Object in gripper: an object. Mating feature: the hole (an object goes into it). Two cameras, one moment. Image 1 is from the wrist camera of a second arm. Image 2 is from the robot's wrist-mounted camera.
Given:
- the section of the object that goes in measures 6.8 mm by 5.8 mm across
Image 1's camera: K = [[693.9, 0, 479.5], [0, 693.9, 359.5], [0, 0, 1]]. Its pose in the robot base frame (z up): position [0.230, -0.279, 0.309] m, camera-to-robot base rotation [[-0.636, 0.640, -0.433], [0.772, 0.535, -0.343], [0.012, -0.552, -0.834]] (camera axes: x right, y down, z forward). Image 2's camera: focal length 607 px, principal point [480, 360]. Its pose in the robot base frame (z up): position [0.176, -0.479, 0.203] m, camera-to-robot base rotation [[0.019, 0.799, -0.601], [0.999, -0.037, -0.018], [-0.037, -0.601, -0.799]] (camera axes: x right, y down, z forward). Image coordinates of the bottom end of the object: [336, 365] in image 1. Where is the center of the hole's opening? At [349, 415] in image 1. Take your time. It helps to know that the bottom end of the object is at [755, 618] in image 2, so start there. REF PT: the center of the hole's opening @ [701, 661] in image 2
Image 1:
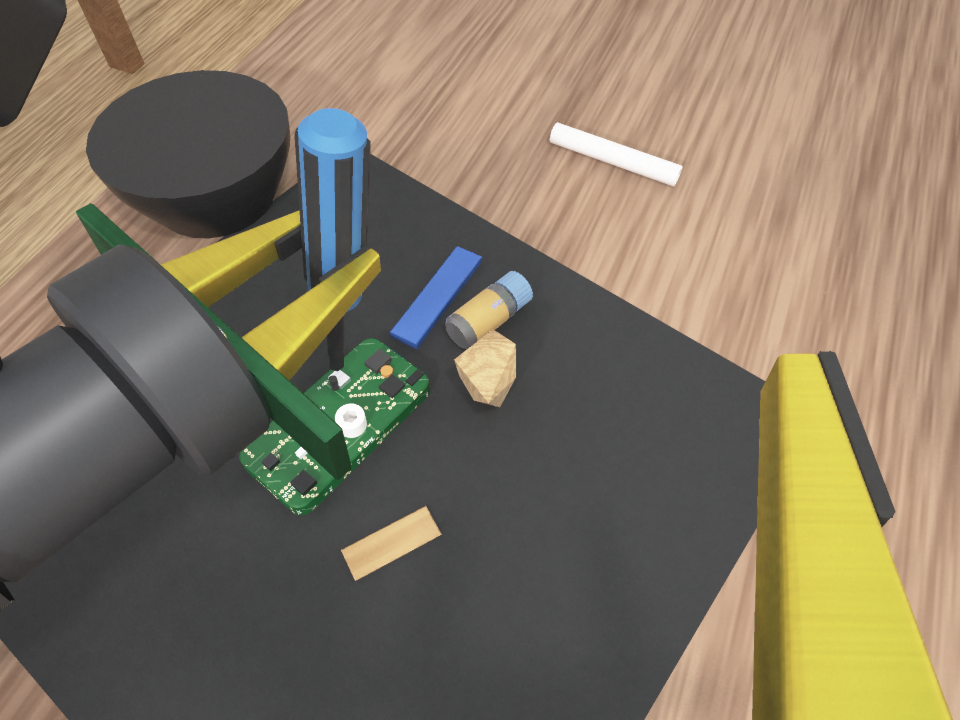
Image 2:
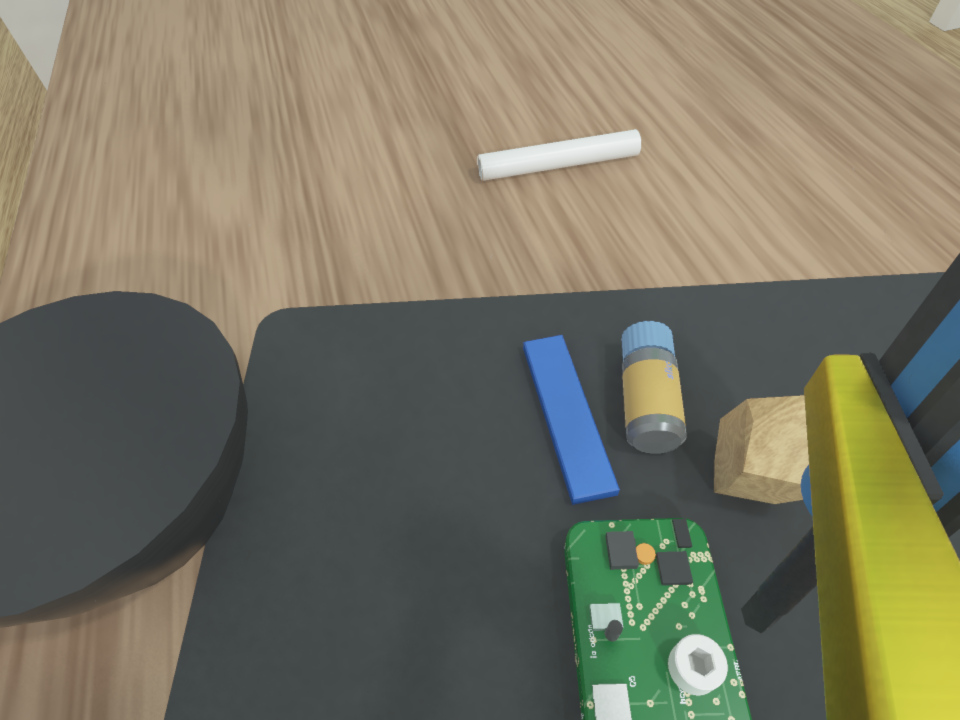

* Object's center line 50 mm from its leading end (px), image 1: [334, 286]
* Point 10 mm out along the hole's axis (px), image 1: [346, 405]
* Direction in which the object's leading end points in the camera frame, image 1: [-0.16, 0.58, 0.80]
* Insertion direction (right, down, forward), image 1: [-0.01, 0.55, 0.83]
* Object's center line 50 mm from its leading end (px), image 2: [875, 492]
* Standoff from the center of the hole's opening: 43.9 mm
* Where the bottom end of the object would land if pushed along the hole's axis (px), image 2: [703, 660]
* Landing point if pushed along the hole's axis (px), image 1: [351, 416]

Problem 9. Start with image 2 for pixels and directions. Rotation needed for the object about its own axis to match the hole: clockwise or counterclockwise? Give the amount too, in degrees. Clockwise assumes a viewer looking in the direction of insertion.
Counterclockwise, 3°

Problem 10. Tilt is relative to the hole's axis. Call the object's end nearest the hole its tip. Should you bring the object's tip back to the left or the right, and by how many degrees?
The right, 5°

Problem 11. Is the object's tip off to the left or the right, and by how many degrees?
The left, 5°

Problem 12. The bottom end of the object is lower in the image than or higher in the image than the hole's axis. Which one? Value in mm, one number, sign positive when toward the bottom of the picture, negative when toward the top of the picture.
-0.3

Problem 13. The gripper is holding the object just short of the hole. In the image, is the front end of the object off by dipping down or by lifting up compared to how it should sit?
down
